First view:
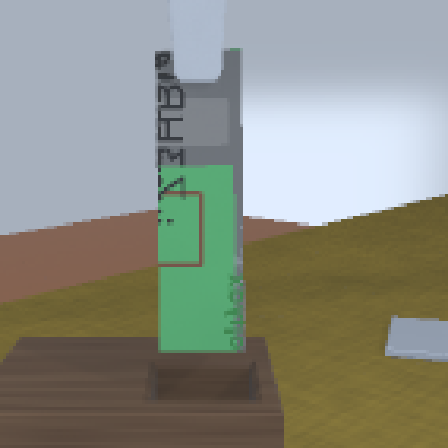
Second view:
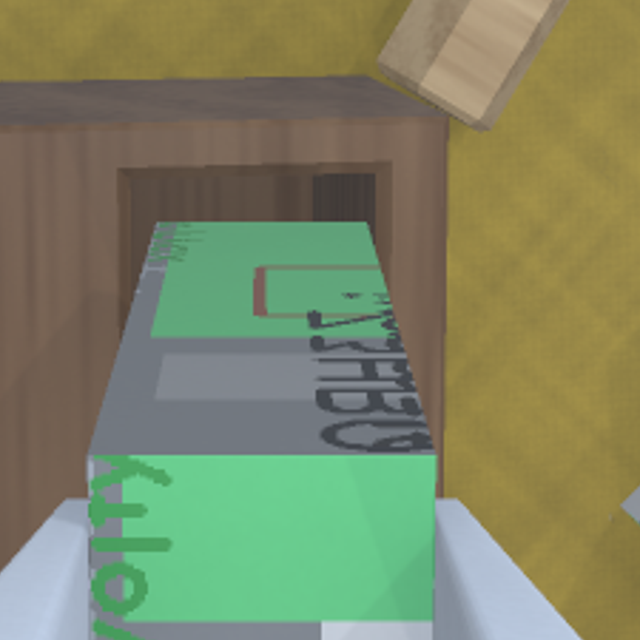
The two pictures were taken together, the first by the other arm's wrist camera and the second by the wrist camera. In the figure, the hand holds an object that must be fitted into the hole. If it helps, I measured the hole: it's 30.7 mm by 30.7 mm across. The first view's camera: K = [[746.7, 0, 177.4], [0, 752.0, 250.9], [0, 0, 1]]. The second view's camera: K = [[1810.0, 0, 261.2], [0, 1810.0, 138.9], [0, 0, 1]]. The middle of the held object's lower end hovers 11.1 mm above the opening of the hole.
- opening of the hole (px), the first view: (202, 379)
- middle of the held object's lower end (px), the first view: (202, 343)
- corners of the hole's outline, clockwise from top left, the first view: (155, 361), (249, 361), (256, 400), (149, 400)
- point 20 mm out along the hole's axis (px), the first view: (202, 316)
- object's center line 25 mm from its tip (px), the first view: (201, 261)
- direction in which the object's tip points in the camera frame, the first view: [0.01, 1.00, 0.05]
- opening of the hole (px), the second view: (256, 300)
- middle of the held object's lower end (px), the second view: (261, 323)
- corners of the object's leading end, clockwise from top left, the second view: (157, 221), (366, 221), (364, 423), (158, 423)
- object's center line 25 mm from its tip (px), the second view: (261, 382)
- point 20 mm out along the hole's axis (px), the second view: (284, 341)
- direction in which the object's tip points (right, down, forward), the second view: [0.00, -0.15, 0.99]
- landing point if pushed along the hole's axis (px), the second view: (247, 301)
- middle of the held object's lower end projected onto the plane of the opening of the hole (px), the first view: (202, 378)
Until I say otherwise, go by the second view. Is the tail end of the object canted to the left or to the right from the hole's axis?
left
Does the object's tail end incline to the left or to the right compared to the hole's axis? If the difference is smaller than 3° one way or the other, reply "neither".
left
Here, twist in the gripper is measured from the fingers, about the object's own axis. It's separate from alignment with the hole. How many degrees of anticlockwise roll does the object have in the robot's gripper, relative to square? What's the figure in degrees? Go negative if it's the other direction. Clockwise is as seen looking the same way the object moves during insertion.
0.0
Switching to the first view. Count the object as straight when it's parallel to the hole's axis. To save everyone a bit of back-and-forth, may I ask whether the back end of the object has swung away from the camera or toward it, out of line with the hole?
Away
